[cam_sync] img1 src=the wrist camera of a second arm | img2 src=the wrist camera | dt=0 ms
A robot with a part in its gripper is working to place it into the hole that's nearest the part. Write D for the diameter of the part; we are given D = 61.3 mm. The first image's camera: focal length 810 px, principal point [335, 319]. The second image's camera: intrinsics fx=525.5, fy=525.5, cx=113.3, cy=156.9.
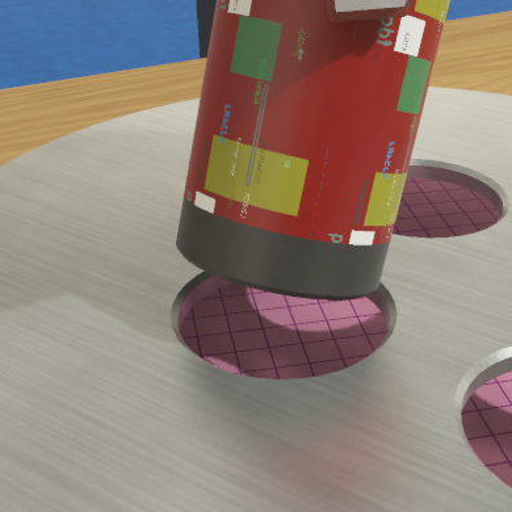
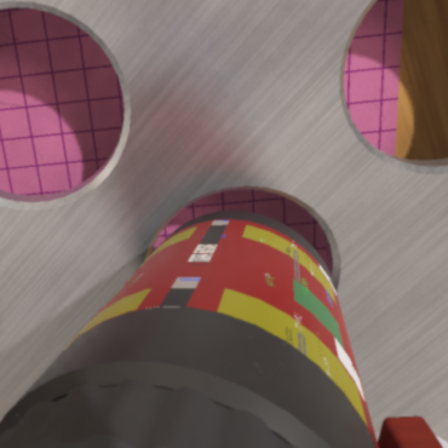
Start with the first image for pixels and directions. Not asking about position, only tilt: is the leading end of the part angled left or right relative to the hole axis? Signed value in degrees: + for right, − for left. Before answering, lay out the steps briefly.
Leading end at [277, 267]
50 mm back along its center line: [313, 98]
If it were straight, that would be at [274, 104]
The difference has a component of 39.2 px right
At about 3.68 px/mm, that's 39.2 / 3.68 = 10.7 mm
Its back end leans asin(10.7 / 50) = 12° that way, so its leading end points left
So: -12
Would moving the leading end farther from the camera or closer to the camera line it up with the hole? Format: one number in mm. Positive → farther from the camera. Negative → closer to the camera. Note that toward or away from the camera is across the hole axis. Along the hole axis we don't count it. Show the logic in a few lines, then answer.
The first image: leading end at [277, 267], hole at [284, 308]
The second image: leading end at [236, 301], hole at [240, 276]
Let g be the gap along the axis, d the offset away from the first image's camera, and s the offset to the right in the first image
s ≈ -1.9 mm
In the first image it looks 12.2 mm out along the axis: 0.83 g + 0.56 d = 12.2
In the second image it looks -3.8 mm across the axis (right is positive): -0.91 d + 0.41 s = -3.8
Solving: g = 12.5 mm, d = 3.3 mm
So: -3.3
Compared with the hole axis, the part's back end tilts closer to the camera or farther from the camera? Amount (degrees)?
Farther, 17 deg
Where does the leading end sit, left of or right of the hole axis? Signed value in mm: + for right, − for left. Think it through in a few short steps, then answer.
Leading end at [277, 267], hole at [284, 308]
Gap along the axis ≈ 12.5 mm
Pushed straight in, it lands at [278, 302]
Its miss has a component of 6.3 px left
Scale that way ≈ 3.28 px/mm
Offset = 6.3 / 3.28 = 1.9 mm
So: -1.9
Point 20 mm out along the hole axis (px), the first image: [283, 251]
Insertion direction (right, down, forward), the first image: [-0.03, 0.82, 0.57]
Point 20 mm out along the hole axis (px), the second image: [252, 311]
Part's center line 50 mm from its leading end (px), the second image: [218, 374]
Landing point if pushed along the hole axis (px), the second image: [230, 280]
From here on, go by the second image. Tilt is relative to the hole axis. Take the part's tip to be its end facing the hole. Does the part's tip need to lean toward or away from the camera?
It needs to lean toward the camera.
